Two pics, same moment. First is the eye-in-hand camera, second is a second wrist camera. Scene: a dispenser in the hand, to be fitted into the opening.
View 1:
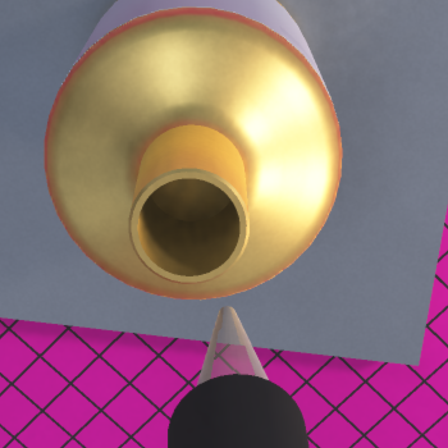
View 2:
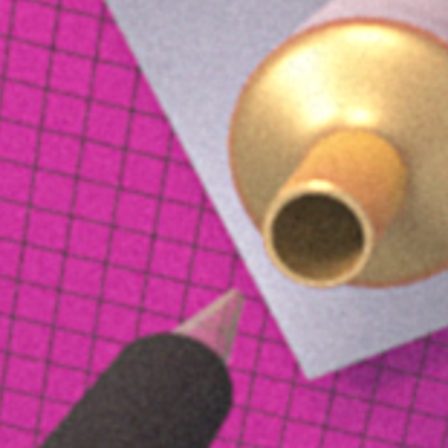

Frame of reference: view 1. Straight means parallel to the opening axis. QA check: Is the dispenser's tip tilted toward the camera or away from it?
The tip is tilted 4° toward the camera.
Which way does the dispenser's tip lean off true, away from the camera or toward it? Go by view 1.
Toward
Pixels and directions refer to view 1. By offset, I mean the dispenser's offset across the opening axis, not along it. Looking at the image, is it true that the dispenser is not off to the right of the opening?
No
